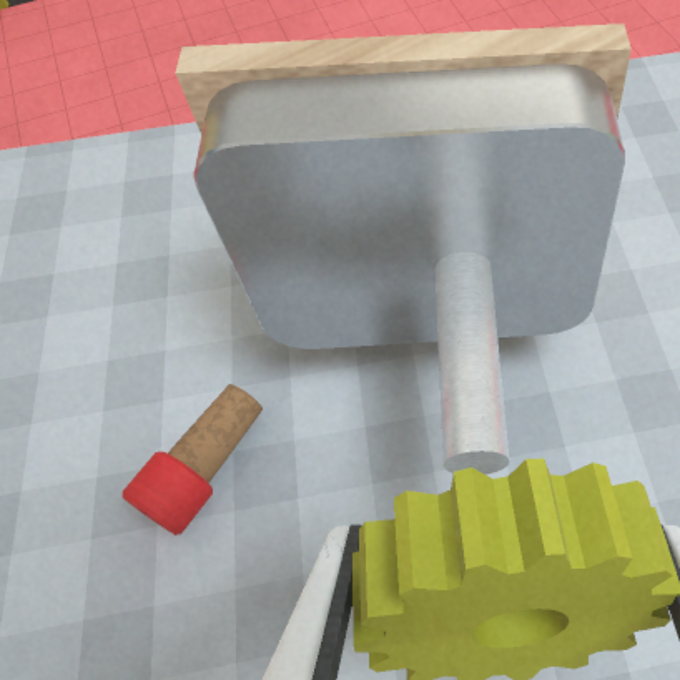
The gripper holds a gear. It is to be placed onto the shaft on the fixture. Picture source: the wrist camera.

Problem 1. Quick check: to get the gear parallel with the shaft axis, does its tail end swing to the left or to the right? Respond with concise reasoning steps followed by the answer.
Leading end at (505, 540)
10 mm back along its center line: (515, 599)
If it were straight, that would be at (511, 602)
The difference has a component of 4.4 px to the right
At about 6.13 px/mm, that's 4.4 / 6.13 = 0.7 mm
Its tail end leans asin(0.7 / 10) = 4° that way, so its leading end points to the left
So: Left

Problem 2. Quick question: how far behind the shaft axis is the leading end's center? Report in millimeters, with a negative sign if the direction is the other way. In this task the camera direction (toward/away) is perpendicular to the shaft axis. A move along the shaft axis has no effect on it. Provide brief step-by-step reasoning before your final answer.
Leading end at (505, 540), shaft at (476, 463)
Gap along the axis ≈ 18.4 mm
Pushed straight on, it lands at (496, 439)
Its miss has a component of 22.5 px toward the viewer
Scale that way ≈ 1.99 px/mm
Offset = 22.5 / 1.99 = 11.3 mm
So: -11.3

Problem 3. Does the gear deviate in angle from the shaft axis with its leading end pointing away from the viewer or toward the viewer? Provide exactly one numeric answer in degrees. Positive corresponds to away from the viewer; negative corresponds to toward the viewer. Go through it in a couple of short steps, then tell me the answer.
Leading end at (505, 540)
10 mm back along its center line: (515, 599)
If it were straight, that would be at (511, 602)
The difference has a component of 2.2 px toward the viewer
At about 1.34 px/mm, that's 2.2 / 1.34 = 1.6 mm
Its tail end leans asin(1.6 / 10) = 9° that way, so its leading end points away from the viewer
So: 9
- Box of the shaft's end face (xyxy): [443, 450, 509, 475]
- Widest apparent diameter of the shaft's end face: 66 px
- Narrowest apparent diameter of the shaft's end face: 24 px
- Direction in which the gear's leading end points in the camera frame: [-0.13, -0.70, 0.70]
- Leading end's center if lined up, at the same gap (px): (483, 559)
